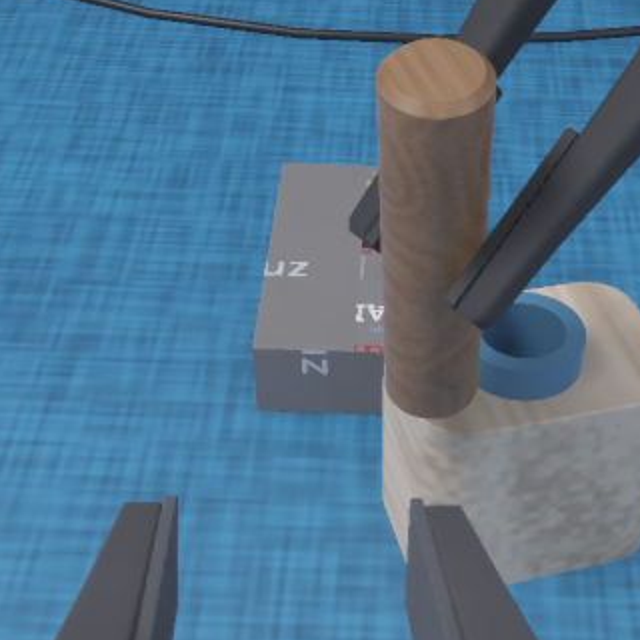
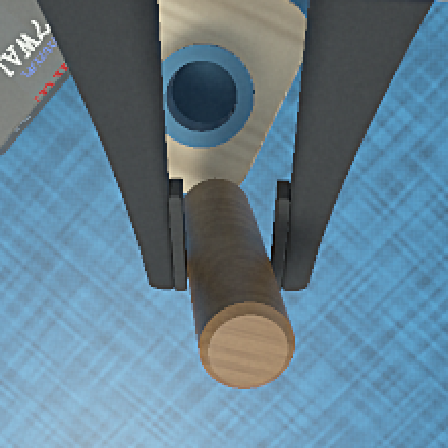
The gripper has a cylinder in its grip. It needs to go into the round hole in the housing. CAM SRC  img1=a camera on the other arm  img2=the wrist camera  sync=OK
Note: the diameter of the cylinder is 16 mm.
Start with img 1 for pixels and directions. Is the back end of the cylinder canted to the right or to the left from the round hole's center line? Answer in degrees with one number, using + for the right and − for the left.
0

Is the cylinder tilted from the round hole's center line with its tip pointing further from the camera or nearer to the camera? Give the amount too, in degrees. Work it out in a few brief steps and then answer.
If it were straight, the cylinder would be seen about 49° from end-on
It's seen about 38° from end-on
Its back end leans 49 - 38 = 11° nearer to the camera, so its tip points further from the camera
Answer: further, 11 degrees

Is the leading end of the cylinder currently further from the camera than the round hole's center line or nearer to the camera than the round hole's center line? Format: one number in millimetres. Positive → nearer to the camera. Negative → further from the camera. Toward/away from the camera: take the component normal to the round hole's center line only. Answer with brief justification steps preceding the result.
Tip at (431, 387), round hole at (523, 330)
Gap along the axis ≈ 2.5 mm
Pushed straight in, it lands at (431, 398)
Its miss has a component of 74.6 px nearer to the camera
Scale that way ≈ 3.61 px/mm
Offset = 74.6 / 3.61 = 20.7 mm
Answer: 20.7

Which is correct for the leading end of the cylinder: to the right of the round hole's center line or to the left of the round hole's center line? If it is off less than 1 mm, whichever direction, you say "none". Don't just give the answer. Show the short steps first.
Tip at (431, 387), round hole at (523, 330)
Gap along the axis ≈ 2.5 mm
Pushed straight in, it lands at (431, 398)
Its miss has a component of 86.7 px to the left
Scale that way ≈ 5.57 px/mm
Offset = 86.7 / 5.57 = 15.6 mm
Answer: left
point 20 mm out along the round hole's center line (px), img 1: (532, 240)
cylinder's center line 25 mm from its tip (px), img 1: (433, 288)
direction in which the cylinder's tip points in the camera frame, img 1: [-0.03, 0.58, 0.81]
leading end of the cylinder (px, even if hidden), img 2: (215, 210)
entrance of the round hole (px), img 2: (201, 96)
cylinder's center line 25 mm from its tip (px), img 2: (224, 251)
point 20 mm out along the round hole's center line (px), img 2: (196, 105)
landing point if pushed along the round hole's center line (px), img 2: (215, 207)

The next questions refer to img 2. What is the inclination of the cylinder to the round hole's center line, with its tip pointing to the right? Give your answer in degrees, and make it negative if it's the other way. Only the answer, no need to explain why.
-7
